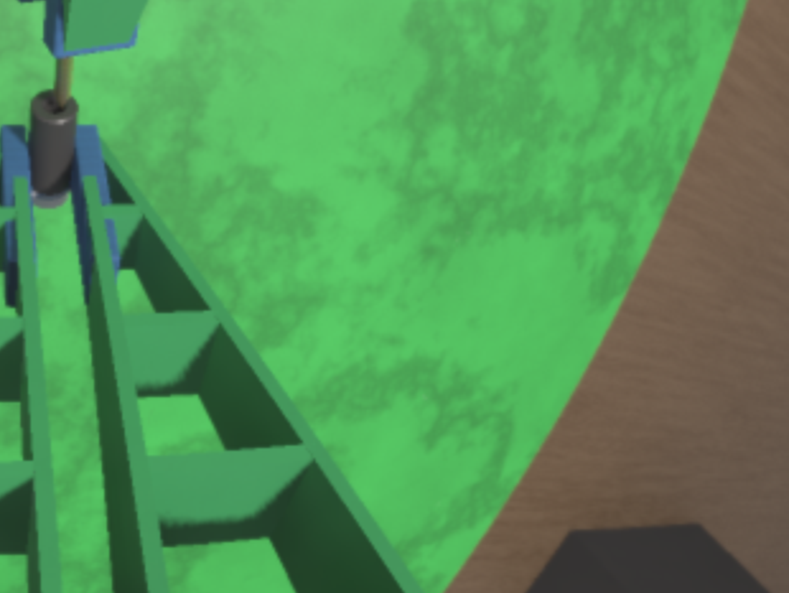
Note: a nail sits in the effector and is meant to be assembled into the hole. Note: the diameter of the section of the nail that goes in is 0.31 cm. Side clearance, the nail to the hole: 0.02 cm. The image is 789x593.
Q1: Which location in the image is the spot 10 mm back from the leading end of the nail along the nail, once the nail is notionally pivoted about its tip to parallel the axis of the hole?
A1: x=64, y=65
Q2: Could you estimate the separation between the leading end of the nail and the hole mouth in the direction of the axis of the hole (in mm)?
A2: 0 mm
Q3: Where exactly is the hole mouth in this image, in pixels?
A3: x=54, y=104
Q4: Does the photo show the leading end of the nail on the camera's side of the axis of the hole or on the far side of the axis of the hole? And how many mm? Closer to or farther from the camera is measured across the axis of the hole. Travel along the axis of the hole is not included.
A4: Camera's side, 1 mm
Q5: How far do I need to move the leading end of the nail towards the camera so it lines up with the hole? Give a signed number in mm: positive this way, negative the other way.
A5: -1
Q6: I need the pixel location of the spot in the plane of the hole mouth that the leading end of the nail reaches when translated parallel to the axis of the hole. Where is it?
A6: x=61, y=107
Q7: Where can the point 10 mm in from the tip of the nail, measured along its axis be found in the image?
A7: x=63, y=76
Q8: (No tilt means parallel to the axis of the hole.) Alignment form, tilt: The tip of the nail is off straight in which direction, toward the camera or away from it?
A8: The tip is off straight by 15° away from the camera.
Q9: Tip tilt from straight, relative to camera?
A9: 15° away from the camera.
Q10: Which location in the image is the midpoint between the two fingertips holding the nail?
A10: x=69, y=16
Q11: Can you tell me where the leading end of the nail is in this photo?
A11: x=61, y=106
